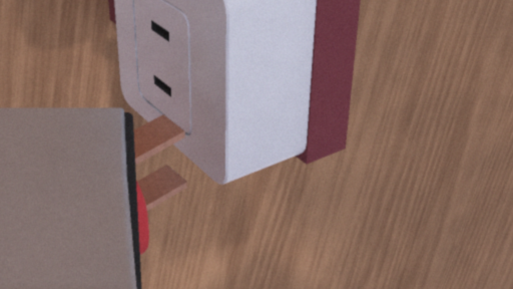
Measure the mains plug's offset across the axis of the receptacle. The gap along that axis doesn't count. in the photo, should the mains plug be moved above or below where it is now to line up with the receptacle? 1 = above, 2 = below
1
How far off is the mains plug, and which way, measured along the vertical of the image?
18.0 mm toward the bottom
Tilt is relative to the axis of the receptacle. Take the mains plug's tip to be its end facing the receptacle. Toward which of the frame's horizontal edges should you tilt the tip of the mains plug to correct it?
Toward the bottom edge
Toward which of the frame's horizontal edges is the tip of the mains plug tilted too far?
Toward the top edge
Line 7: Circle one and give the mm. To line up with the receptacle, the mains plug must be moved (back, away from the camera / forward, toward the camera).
Back, away from the camera, 9.4 mm
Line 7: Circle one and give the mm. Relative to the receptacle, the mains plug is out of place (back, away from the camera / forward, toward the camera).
Forward, toward the camera, 9.4 mm
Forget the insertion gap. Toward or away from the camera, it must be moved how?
Away from the camera
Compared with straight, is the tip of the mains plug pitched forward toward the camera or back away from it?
The tip is pitched back away from the camera.
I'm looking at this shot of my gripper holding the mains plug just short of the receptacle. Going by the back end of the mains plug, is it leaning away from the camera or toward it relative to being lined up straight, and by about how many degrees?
Toward the camera, 2°
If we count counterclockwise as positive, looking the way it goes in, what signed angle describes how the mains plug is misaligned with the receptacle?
-6°
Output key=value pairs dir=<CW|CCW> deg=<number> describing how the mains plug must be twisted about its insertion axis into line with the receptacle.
dir=CCW deg=6
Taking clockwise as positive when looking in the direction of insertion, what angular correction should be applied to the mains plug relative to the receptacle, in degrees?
-6°
